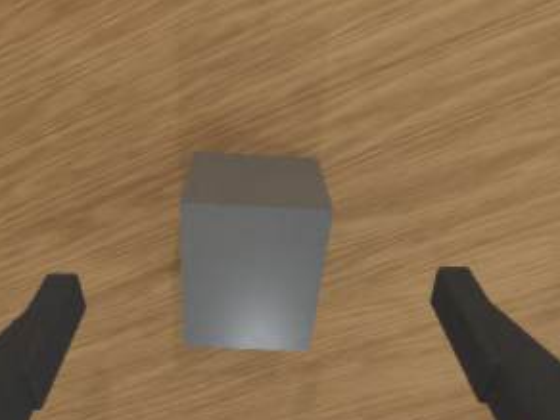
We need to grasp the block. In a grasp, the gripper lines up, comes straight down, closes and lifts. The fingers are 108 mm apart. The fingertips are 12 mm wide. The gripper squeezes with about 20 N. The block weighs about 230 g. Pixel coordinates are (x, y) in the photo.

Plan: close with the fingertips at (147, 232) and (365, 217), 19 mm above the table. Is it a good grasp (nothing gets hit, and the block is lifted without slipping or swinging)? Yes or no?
Yes
